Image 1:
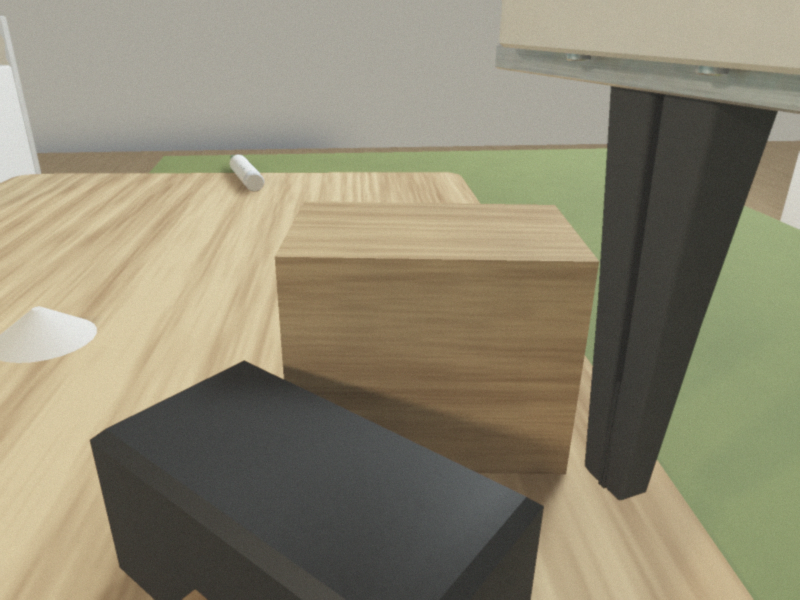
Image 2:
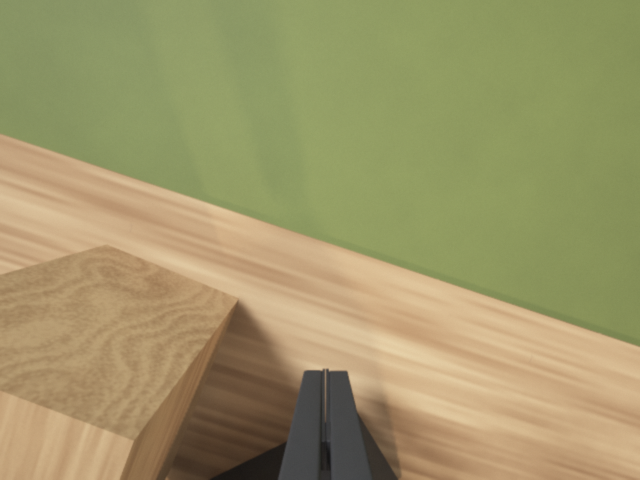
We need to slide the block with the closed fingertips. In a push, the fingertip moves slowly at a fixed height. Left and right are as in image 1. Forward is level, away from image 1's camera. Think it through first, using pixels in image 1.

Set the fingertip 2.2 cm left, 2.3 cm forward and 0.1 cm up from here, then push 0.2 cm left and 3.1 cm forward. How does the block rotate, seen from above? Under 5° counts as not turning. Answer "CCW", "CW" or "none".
Center of mass: (428, 331)
Path: (514, 425) to (492, 369)
Looking along the push, its line passes 2.0 cm right of the center of mass.
Pushing on the right turns it counterclockwise.
Answer: CCW
